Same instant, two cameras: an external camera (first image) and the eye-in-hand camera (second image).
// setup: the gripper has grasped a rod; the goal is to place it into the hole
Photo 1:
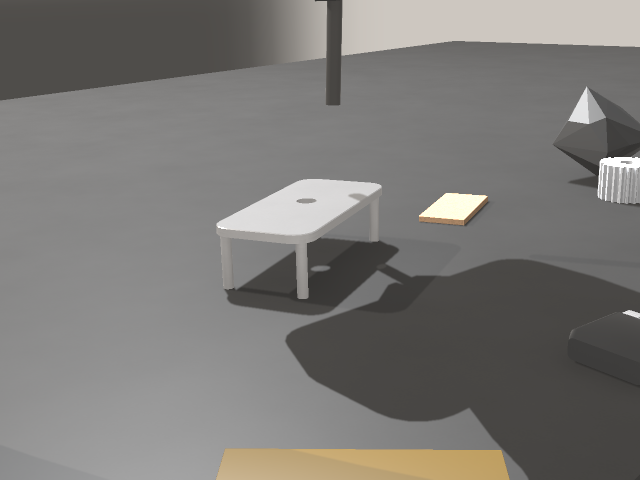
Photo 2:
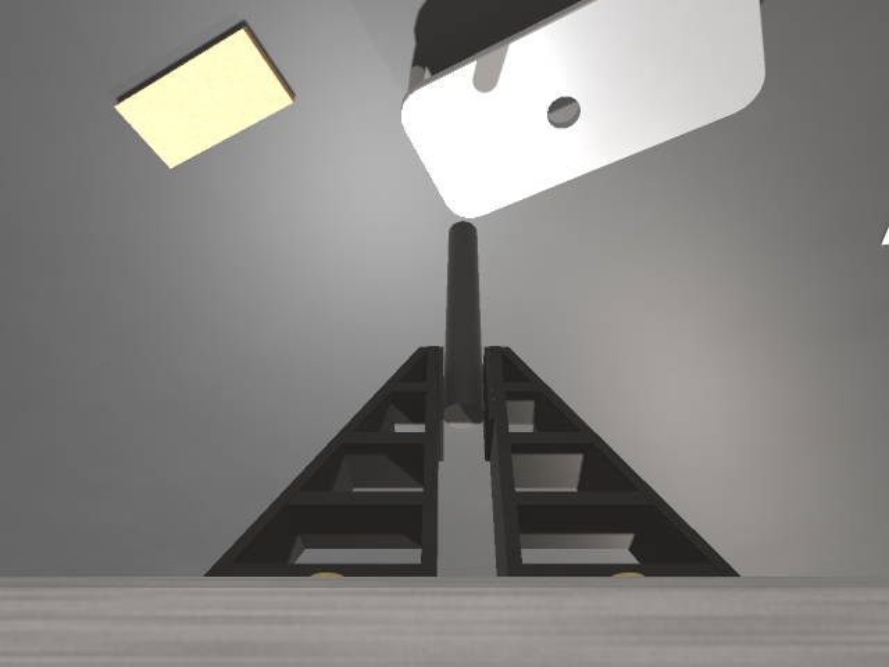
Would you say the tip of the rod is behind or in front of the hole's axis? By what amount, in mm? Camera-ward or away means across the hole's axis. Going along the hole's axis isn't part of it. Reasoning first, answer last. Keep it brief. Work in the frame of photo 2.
Photo 2: leading end at [462, 233], hole at [563, 112]
Photo 1: leading end at [333, 104], hole at [306, 200]
Let g be the gap along the axis, d the offset away from photo 2's camera, and s the offset to the right in photo 2
s ≈ -33.6 mm
In photo 2 it looks 18.4 mm out along the axis: 0.44 g + 0.88 d + 0.18 s = 18.4
In photo 1 it looks 49.2 mm out along the axis: 0.97 g + 0.15 d - 0.2 s = 49.2
Solving: g = 42.8 mm, d = 6.4 mm
=> 6.4 mm behind
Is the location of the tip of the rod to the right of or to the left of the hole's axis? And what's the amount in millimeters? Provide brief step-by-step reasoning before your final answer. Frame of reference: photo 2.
Leading end at [462, 233], hole at [563, 112]
Gap along the axis ≈ 43.0 mm
Pushed straight in, it lands at [460, 156]
Its miss has a component of 108.9 px to the left
Scale that way ≈ 3.24 px/mm
Offset = 108.9 / 3.24 = 33.6 mm
=> 33.6 mm left
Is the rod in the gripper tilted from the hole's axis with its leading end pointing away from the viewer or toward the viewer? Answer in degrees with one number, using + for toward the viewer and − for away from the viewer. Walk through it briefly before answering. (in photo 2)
Leading end at [462, 233]
50 mm back along its center line: [463, 368]
If it were straight, that would be at [467, 375]
The difference has a component of 7.0 px toward the viewer
At about 3.29 px/mm, that's 7.0 / 3.29 = 2.1 mm
Its rear end leans asin(2.1 / 50) = 2° that way, so its leading end points away from the viewer
=> -2
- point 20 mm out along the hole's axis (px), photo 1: [305, 161]
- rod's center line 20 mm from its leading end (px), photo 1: [333, 65]
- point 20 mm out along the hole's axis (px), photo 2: [574, 143]
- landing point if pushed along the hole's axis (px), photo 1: [334, 185]
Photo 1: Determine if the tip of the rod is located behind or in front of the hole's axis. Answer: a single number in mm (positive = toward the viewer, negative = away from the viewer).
-30.9
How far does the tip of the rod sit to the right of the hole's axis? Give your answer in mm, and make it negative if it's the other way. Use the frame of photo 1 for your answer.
+14.7
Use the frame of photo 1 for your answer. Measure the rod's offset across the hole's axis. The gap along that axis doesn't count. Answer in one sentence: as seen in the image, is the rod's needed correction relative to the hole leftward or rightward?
Its needed correction is leftward.
